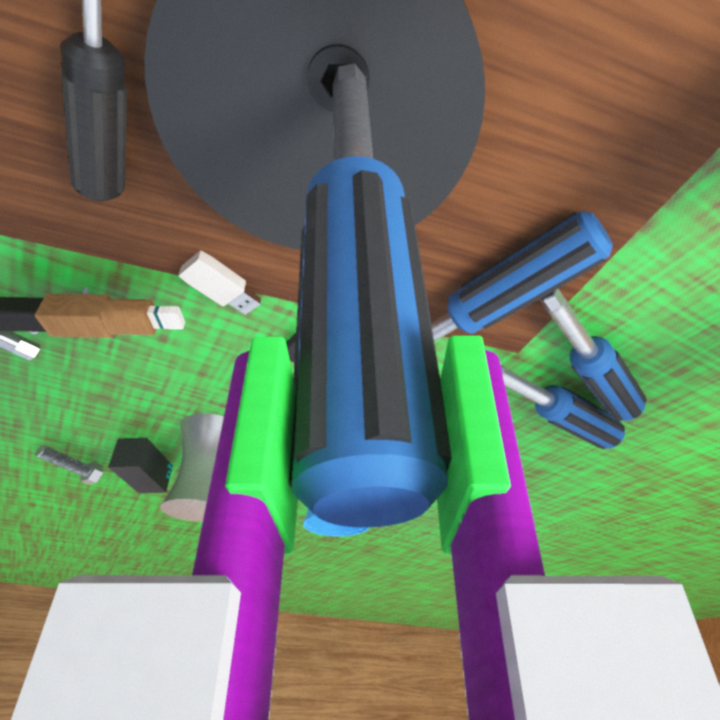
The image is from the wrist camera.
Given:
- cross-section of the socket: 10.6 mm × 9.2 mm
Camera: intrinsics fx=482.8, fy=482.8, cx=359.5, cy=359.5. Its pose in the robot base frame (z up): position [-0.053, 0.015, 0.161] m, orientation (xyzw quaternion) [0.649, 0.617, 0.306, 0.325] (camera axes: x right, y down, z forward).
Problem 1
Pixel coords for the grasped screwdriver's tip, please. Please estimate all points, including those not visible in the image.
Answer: (349, 79)
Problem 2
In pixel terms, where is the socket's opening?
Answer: (338, 81)
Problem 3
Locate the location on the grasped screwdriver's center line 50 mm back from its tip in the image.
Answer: (354, 174)
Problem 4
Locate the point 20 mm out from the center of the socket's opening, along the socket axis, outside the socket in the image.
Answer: (336, 113)
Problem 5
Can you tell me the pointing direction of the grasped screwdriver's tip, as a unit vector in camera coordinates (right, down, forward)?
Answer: [-0.04, -0.80, 0.60]
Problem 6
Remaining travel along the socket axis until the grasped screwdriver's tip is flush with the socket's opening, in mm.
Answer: 3 mm
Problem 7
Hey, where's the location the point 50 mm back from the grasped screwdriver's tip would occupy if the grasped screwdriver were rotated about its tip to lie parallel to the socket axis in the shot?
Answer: (345, 173)
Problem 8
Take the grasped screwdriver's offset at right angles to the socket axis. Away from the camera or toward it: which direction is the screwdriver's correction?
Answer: Away from the camera.
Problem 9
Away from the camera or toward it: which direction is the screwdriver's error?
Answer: Toward the camera.
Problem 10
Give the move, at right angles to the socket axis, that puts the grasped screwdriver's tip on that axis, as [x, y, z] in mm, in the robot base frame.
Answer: [1.6, -3.5, 0.0]
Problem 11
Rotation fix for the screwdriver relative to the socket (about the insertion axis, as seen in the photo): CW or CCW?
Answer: CW
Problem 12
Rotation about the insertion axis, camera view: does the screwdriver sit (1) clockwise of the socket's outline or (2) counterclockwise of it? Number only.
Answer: 2
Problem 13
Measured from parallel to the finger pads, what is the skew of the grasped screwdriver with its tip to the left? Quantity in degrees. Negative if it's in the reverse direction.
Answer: 2.3
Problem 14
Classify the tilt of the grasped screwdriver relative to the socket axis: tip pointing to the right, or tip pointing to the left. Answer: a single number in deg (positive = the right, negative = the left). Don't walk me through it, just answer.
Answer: -2.4
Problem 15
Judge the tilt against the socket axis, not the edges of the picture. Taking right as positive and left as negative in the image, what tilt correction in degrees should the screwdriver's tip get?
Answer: 2.4°
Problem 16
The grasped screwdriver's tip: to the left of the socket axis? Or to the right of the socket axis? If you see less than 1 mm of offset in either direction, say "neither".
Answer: right
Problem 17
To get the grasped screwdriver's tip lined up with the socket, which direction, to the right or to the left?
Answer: left
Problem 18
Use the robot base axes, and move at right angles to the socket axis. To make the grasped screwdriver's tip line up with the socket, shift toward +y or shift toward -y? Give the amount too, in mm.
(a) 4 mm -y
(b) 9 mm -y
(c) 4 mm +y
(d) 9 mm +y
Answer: a
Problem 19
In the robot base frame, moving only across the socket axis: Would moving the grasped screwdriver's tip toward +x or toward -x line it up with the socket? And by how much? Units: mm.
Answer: +x, 2 mm
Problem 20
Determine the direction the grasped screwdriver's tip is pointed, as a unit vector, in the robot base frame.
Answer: [-0.01, -0.04, -1.00]
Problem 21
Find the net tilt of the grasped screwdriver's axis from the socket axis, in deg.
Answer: 2.4°
